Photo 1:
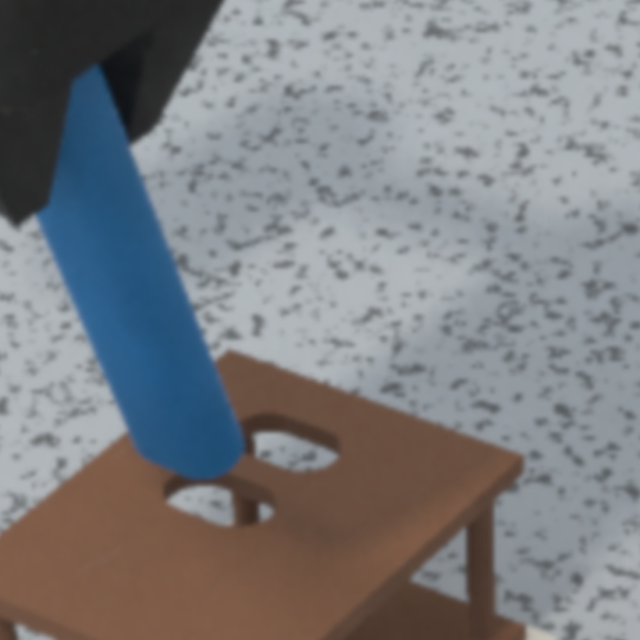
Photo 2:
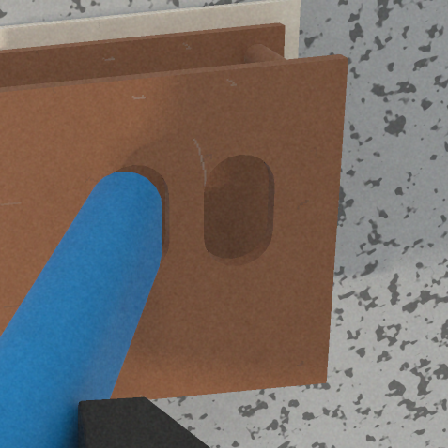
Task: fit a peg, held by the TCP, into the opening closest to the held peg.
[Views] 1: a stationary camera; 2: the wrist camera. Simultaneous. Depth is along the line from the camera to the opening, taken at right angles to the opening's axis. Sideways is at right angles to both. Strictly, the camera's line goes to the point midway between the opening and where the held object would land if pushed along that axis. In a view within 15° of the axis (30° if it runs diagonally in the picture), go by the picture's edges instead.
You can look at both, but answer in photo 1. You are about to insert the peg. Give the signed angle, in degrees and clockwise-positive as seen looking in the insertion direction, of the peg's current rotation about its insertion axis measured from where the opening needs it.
+1.7°
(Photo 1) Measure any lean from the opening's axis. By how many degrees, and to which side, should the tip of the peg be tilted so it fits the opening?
11.7° to the left
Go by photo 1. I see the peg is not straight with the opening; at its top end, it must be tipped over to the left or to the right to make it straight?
It must be tipped to the right.
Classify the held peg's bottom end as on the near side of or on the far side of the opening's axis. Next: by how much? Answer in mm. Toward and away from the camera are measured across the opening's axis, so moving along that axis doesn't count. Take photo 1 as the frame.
0.8 mm to the near side
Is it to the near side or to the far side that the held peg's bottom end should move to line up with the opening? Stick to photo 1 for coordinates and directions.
far side
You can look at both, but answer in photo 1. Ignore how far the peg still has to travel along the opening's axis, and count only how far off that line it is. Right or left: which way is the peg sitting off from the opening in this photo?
left
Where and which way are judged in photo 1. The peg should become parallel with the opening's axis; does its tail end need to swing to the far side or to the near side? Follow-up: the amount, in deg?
14.4 degrees to the far side
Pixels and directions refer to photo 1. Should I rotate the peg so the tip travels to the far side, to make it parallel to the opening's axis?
no
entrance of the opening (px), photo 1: (219, 496)
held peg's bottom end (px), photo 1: (188, 442)
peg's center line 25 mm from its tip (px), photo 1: (147, 342)
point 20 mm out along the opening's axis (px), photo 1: (211, 395)
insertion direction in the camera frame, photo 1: [0.06, 0.74, 0.67]
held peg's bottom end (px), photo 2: (125, 230)
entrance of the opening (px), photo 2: (134, 221)
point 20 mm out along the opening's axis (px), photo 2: (154, 262)
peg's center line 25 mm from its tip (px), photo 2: (96, 289)
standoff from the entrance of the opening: 11.9 mm
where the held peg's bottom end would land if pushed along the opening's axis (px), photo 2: (114, 208)
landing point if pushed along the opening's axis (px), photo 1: (194, 501)
